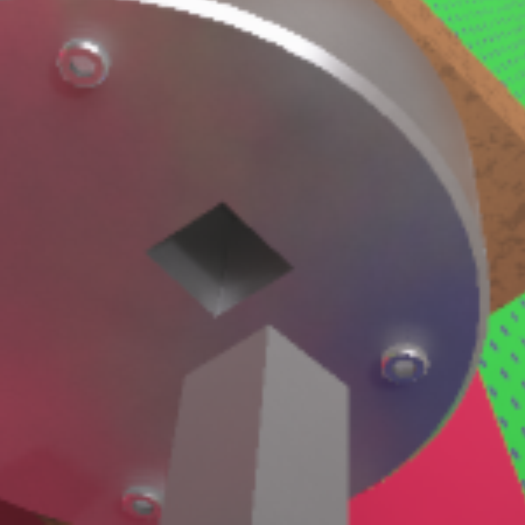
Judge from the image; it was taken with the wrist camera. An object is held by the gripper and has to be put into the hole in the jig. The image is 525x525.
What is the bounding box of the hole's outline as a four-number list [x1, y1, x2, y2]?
[144, 201, 294, 316]

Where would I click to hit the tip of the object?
[266, 380]

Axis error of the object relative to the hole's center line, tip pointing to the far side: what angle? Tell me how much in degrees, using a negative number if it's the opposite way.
0

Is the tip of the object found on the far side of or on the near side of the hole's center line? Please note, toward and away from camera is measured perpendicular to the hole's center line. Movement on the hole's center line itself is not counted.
near side

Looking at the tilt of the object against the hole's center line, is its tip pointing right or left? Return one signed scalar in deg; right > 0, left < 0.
-1

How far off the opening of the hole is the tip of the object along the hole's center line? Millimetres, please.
23 mm

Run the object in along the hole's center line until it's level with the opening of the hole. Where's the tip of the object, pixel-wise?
[284, 228]

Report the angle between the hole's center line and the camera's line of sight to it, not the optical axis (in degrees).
36

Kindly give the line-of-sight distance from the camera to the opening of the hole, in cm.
12.7 cm

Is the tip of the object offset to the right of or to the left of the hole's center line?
right

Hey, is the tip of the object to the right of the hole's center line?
yes

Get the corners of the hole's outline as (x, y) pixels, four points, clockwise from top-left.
[144, 251], [222, 201], [294, 268], [215, 316]

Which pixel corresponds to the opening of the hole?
[219, 261]

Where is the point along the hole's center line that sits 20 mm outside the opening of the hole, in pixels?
[193, 391]
